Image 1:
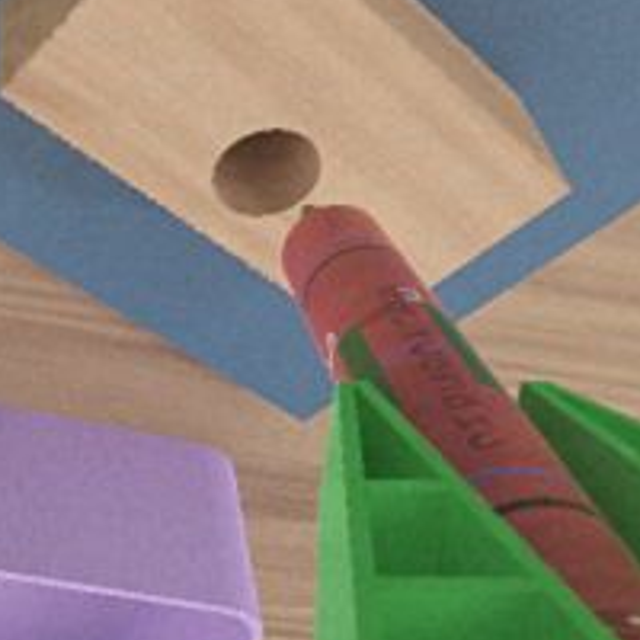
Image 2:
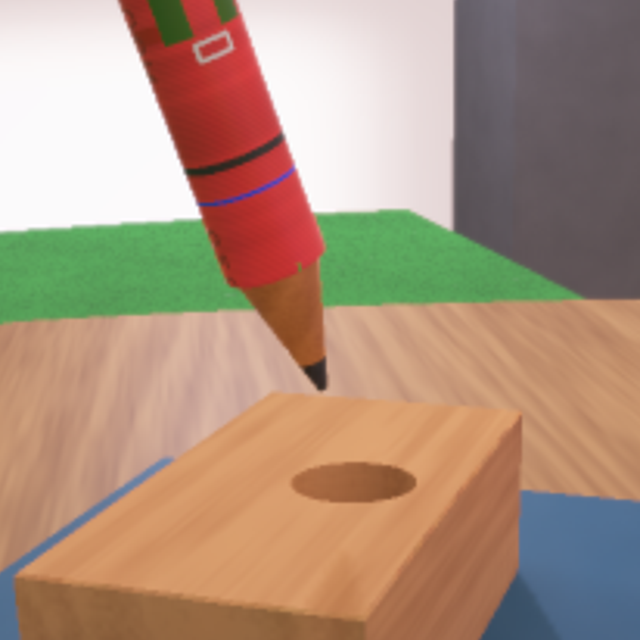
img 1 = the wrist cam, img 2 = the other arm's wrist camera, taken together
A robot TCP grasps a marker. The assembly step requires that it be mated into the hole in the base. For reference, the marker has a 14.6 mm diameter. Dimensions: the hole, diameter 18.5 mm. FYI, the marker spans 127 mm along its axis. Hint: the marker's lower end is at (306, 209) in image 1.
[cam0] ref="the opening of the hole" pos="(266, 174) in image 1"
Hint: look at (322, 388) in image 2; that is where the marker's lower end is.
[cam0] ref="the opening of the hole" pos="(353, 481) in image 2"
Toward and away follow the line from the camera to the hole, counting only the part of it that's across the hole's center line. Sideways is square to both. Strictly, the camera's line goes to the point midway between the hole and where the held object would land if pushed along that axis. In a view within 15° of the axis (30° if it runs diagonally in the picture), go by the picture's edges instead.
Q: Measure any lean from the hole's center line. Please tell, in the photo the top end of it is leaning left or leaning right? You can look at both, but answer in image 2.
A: left
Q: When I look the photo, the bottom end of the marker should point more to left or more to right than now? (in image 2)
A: left
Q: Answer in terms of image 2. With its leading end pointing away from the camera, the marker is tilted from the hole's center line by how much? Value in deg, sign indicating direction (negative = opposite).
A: 10
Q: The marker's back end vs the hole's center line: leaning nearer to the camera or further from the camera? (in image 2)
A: nearer
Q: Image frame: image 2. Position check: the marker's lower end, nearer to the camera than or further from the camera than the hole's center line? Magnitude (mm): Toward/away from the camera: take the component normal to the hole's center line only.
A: further, 2 mm
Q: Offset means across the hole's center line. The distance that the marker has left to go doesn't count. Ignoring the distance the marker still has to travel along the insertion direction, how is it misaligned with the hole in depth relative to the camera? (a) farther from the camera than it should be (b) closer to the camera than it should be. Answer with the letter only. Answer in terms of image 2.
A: a
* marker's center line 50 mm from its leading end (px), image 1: (386, 342)
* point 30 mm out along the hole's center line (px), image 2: (351, 277)
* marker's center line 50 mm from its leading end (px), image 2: (201, 64)
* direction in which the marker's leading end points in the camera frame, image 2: [0.29, 0.81, 0.50]
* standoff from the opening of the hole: 13 mm
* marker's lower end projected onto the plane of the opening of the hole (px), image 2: (324, 477)
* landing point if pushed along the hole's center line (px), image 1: (291, 158)
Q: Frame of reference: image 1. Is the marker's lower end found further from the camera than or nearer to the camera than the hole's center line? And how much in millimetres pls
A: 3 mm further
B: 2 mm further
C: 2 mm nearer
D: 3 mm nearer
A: C
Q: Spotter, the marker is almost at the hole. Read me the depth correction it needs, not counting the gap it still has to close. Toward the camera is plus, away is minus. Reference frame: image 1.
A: -2 mm
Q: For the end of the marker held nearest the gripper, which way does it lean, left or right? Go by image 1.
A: right
